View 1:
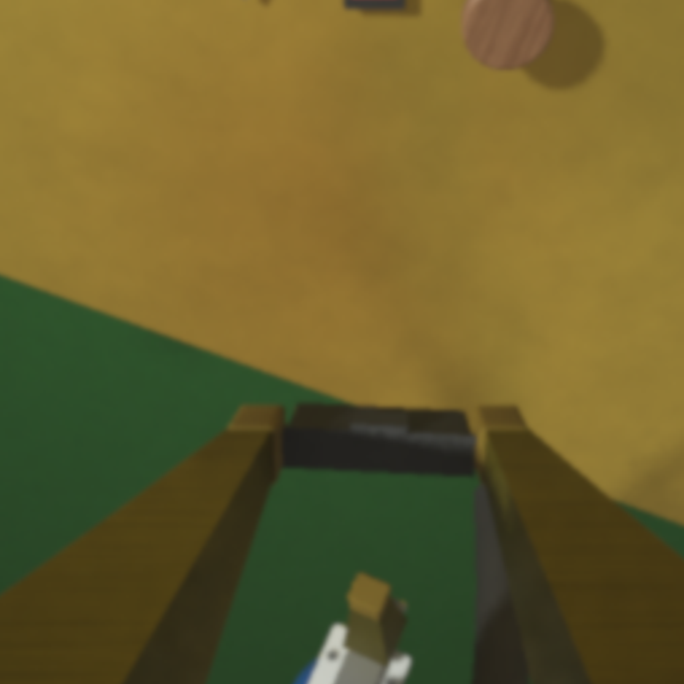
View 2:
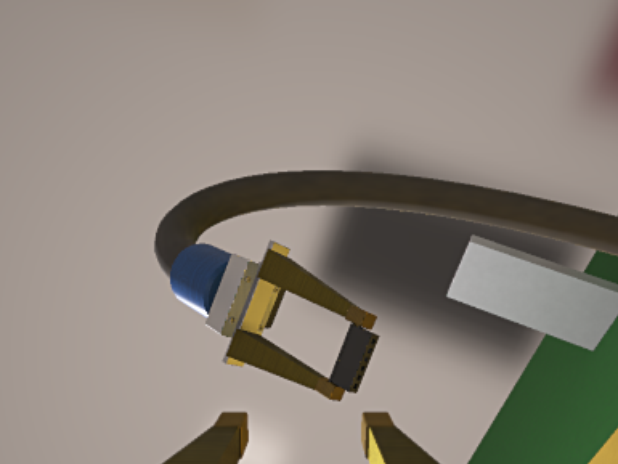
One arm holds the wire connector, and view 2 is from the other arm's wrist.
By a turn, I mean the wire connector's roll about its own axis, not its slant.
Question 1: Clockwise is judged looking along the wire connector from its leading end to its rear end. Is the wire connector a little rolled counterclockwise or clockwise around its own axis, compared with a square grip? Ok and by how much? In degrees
counterclockwise, 3°
